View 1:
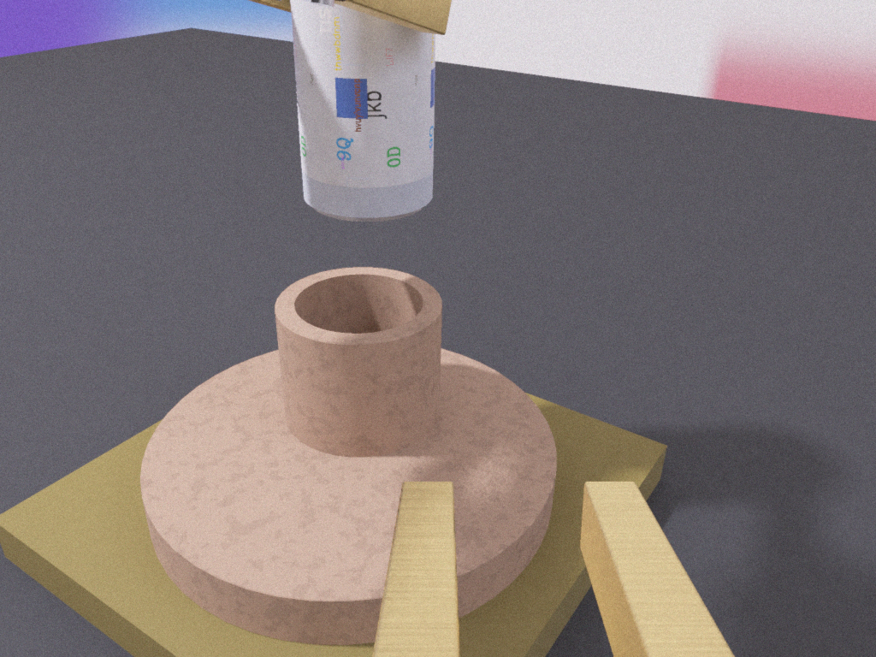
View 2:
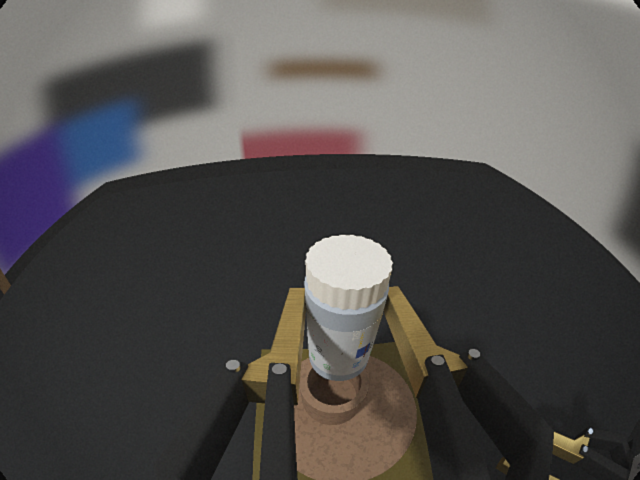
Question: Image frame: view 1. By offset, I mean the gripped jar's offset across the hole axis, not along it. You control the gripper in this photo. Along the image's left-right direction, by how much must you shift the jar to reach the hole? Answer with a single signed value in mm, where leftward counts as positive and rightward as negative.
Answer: +4.0 mm
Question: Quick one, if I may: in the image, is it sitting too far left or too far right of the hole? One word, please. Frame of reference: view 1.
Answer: right
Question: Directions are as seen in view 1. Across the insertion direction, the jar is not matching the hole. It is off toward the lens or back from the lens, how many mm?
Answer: Back from the lens, 2.1 mm.
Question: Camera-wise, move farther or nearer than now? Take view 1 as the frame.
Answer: Nearer
